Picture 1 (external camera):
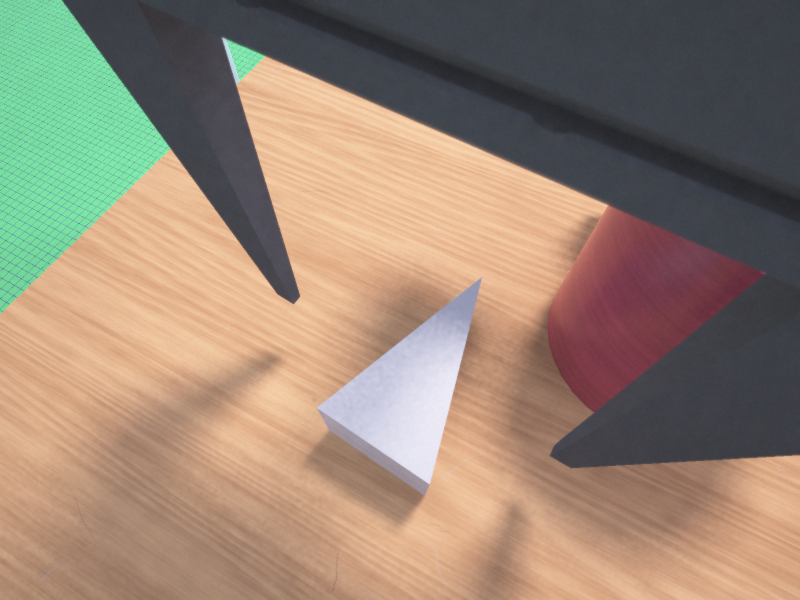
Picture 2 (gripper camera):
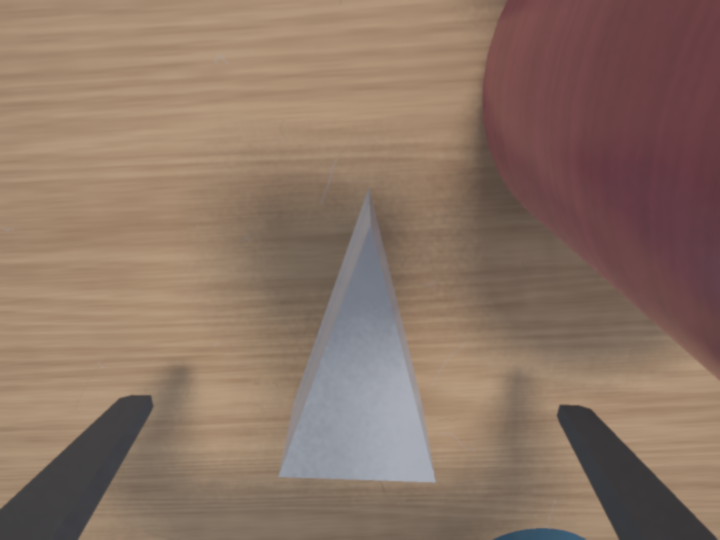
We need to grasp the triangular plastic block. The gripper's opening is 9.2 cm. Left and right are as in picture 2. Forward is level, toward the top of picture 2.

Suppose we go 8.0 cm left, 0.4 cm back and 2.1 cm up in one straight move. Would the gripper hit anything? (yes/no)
no
